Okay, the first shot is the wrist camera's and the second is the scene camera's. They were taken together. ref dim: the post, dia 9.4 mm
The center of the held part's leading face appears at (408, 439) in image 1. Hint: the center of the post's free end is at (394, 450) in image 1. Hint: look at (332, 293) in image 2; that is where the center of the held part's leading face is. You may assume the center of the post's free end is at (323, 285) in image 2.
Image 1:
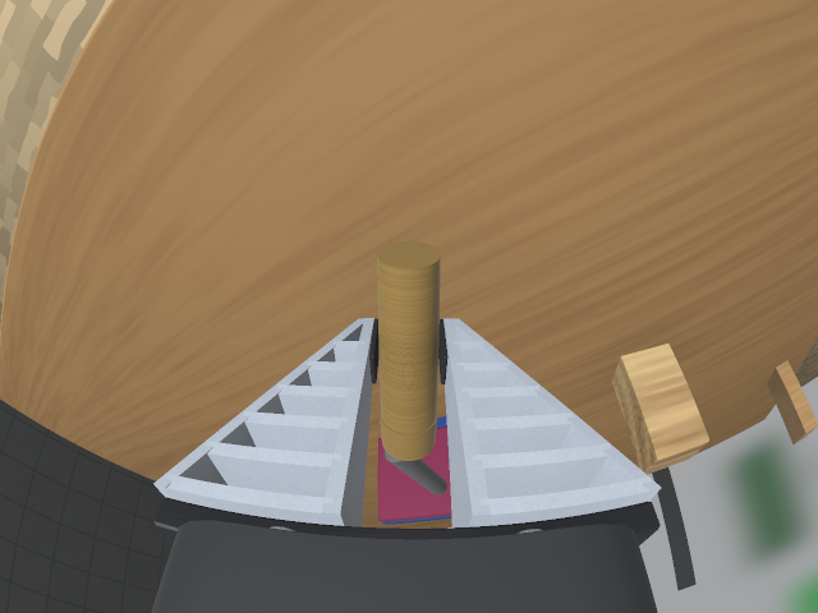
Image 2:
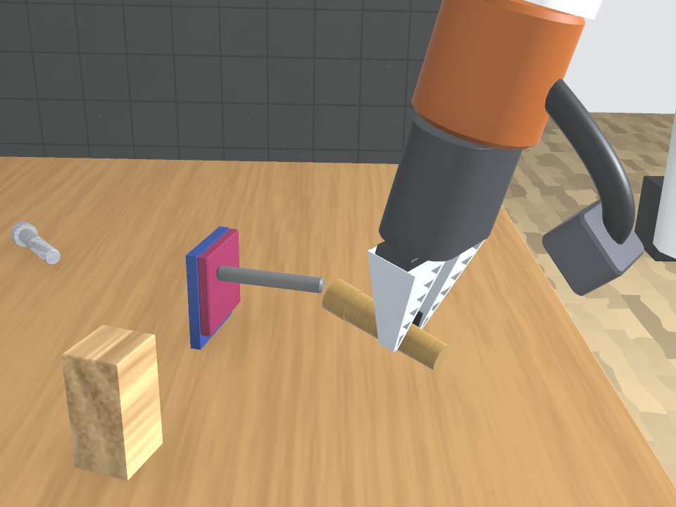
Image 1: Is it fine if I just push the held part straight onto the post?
Not yet. Tilt the held part's back end 19° left and 15° toward the bottom of the picture, pivoting on its leading end. Shift the held part 8.6 mm left and 0.7 mm toward the bottom of the picture. Then push it straight on.
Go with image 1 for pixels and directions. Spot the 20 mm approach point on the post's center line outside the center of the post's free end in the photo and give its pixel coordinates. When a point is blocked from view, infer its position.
(372, 432)
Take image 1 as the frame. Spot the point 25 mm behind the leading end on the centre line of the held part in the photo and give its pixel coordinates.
(408, 393)
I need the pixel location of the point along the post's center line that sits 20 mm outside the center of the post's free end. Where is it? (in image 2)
(356, 289)
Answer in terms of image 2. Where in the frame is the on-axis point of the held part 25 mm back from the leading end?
(367, 314)
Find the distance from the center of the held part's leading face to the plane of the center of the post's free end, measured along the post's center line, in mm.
7.5
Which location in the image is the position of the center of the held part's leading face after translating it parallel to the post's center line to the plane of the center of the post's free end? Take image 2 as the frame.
(319, 292)
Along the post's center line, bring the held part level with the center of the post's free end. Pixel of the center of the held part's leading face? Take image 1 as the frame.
(415, 446)
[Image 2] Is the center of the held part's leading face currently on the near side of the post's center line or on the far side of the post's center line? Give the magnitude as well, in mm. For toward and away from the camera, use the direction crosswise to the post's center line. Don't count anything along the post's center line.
7.6 mm to the near side
